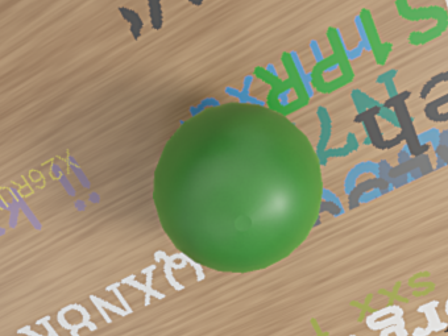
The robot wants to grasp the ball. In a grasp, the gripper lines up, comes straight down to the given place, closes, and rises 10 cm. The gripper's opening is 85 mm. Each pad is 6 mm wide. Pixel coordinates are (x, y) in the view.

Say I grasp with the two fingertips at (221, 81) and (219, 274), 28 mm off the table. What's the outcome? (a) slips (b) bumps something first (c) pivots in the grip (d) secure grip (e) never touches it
d
